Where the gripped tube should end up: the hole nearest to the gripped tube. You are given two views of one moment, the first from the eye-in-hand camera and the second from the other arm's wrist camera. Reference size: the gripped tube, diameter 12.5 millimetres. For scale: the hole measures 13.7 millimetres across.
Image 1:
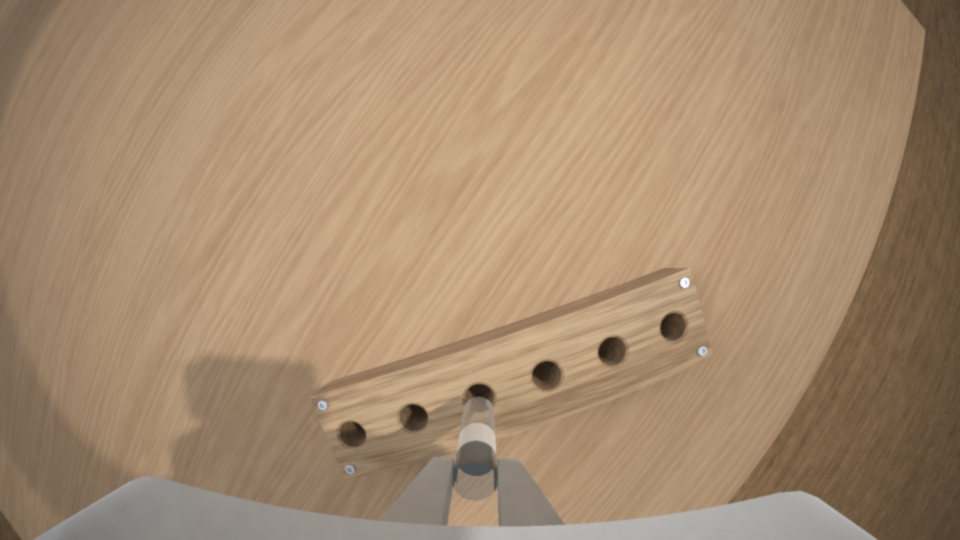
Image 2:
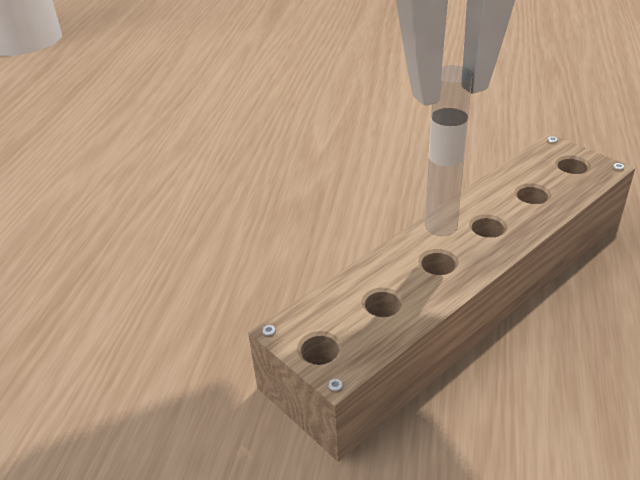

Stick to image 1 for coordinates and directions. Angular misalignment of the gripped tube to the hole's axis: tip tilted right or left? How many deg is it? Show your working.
Tip at (478, 410)
50 mm back along its center line: (476, 461)
If it were straight, that would be at (475, 461)
The difference has a component of 0.1 px right
At about 3.27 px/mm, that's 0.1 / 3.27 = 0.0 mm
Its tail end leans asin(0.0 / 50) = 0° that way
Answer: 0°
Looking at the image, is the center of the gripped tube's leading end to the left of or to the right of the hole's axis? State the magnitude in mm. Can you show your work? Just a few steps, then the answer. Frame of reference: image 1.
Tip at (478, 410), hole at (479, 398)
Gap along the axis ≈ 17.5 mm
Pushed straight in, it lands at (479, 398)
Its miss has a component of 0.1 px left
Scale that way ≈ 2.21 px/mm
Offset = 0.1 / 2.21 = 0.0 mm
Answer: 0.0 mm
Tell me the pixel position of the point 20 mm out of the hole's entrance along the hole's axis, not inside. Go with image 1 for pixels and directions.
(478, 412)
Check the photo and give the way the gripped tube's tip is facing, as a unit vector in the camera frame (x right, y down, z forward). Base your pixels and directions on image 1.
[0.01, -0.01, 1.00]
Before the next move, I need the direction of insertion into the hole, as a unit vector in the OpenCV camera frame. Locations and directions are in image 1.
[0.01, -0.01, 1.00]
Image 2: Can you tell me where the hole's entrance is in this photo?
(438, 261)
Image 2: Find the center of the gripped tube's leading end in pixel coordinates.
(440, 227)
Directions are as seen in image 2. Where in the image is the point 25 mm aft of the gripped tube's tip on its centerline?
(445, 172)
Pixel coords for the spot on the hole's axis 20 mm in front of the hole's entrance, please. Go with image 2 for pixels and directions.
(441, 222)
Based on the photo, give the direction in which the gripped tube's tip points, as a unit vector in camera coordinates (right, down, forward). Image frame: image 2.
[0.05, 0.77, 0.63]
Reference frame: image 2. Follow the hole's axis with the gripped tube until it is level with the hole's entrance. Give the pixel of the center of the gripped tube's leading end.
(438, 261)
